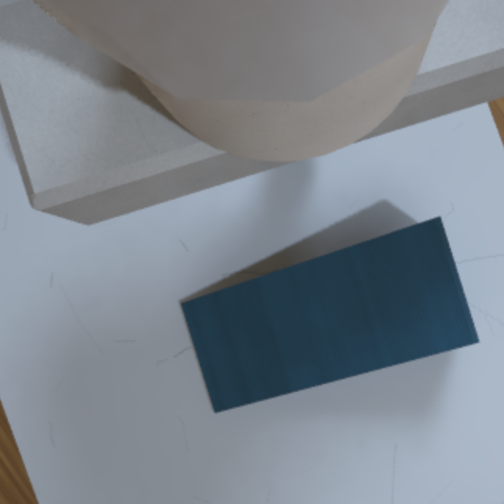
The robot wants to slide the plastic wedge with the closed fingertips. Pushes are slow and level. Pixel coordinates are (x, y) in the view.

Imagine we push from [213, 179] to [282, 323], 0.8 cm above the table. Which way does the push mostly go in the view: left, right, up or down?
down

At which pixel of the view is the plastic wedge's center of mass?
[355, 309]

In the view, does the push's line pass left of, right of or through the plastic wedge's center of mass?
Left of it

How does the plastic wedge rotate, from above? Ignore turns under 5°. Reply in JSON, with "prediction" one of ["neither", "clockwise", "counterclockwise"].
{"prediction": "counterclockwise"}
